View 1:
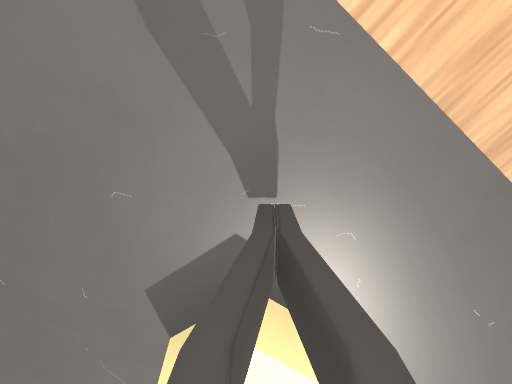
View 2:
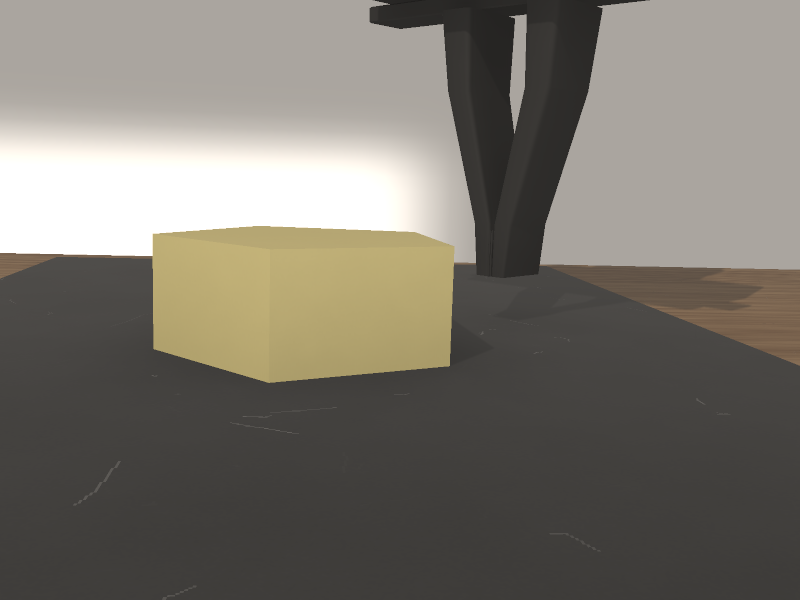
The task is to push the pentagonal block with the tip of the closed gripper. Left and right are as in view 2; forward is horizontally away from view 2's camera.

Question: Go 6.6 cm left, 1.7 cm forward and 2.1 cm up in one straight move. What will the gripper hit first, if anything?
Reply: Nothing
